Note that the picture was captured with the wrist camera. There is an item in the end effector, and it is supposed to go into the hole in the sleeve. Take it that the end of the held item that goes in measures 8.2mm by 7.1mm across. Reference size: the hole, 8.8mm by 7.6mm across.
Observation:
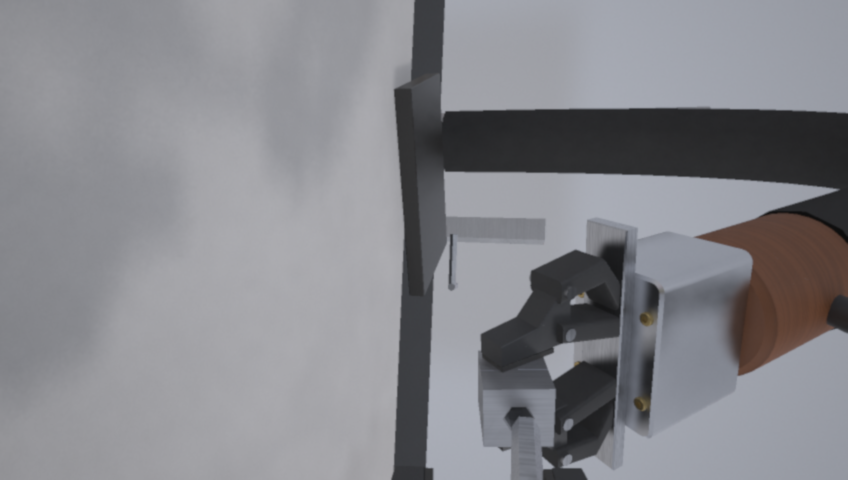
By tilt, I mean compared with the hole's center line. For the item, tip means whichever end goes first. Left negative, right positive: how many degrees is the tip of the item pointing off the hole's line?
7°
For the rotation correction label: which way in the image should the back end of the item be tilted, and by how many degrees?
Right, 7°
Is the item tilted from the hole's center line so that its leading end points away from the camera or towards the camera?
away
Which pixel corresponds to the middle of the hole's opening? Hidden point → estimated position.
[518, 418]
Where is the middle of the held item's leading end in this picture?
[525, 427]
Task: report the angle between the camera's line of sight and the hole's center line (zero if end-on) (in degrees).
37
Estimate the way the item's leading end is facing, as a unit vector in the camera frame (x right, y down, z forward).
[0.18, -0.18, 0.97]
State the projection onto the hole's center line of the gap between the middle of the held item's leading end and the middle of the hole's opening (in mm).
4.2
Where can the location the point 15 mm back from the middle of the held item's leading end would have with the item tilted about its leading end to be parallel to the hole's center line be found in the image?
[534, 463]
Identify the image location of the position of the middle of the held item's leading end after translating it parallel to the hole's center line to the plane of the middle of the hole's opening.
[523, 418]
